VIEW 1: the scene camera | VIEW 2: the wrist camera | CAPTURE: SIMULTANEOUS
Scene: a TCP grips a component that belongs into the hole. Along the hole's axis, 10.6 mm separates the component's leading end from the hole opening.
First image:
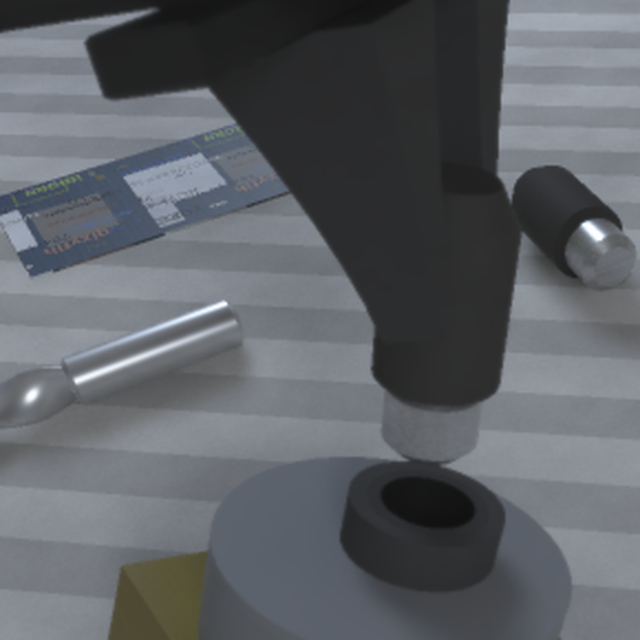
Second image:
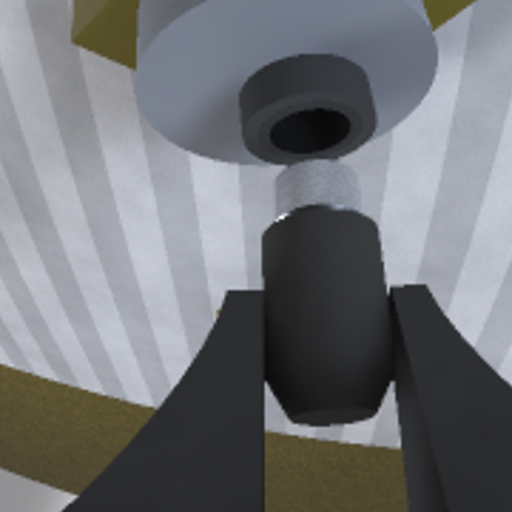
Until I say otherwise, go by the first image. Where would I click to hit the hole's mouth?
(428, 502)
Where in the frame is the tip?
(428, 447)
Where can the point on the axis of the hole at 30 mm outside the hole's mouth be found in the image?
(464, 346)
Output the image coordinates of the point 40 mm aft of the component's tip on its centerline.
(453, 222)
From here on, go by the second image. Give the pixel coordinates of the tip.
(315, 173)
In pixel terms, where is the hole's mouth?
(310, 132)
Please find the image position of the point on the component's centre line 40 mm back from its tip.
(330, 377)
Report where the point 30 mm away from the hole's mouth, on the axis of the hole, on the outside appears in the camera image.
(332, 271)
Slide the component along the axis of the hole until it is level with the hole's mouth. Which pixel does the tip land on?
(308, 126)
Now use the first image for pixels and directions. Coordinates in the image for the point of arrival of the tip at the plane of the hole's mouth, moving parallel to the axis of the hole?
(416, 500)
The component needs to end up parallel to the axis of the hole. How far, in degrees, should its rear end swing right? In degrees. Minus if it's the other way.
+5
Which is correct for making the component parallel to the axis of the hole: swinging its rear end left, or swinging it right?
Right
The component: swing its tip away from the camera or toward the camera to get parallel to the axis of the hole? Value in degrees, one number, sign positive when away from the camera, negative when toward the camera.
-3
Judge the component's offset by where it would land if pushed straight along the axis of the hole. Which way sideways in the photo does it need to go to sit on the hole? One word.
right
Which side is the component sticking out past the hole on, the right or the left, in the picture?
left
